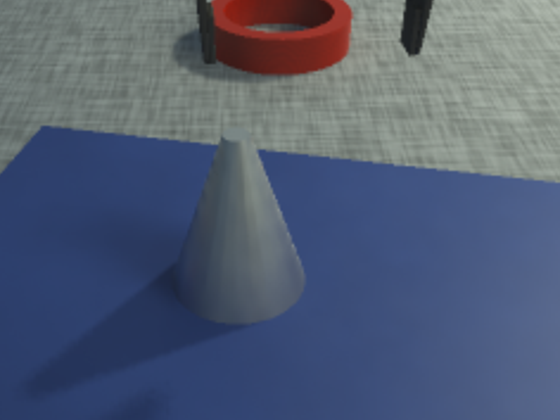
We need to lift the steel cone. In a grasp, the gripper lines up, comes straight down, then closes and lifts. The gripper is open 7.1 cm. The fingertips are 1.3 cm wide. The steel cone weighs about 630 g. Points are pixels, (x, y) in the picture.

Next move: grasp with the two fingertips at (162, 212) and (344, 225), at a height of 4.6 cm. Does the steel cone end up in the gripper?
No.
